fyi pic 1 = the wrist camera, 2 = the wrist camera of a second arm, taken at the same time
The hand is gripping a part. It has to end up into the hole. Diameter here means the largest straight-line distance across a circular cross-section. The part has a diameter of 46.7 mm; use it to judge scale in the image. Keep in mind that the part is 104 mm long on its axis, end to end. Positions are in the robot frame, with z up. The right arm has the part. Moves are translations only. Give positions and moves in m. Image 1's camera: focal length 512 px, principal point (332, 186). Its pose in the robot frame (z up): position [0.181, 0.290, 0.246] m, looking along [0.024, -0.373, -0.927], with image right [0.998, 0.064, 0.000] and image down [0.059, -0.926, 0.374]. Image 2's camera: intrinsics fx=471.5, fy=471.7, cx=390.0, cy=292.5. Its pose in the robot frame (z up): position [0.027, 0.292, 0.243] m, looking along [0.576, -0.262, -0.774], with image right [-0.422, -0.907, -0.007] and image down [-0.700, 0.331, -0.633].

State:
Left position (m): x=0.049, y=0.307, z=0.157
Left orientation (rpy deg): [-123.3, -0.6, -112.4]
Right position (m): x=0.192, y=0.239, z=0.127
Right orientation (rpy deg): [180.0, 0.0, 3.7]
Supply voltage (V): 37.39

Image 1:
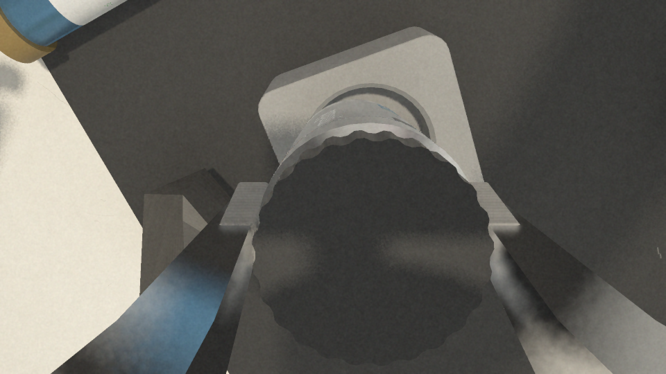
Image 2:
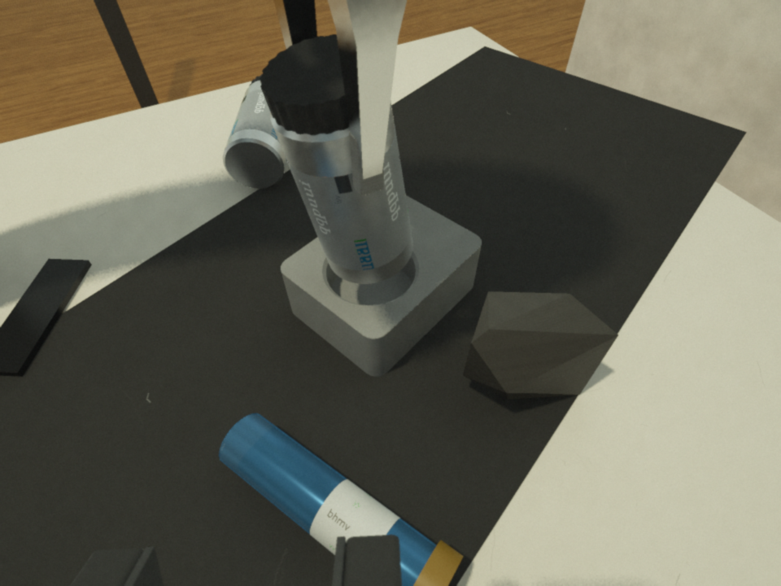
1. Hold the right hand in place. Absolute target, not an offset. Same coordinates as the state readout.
x=0.192, y=0.239, z=0.127
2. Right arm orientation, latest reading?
[180.0, 0.0, 3.7]
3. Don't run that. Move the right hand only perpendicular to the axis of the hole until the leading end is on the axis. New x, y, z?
x=0.199, y=0.237, z=0.127
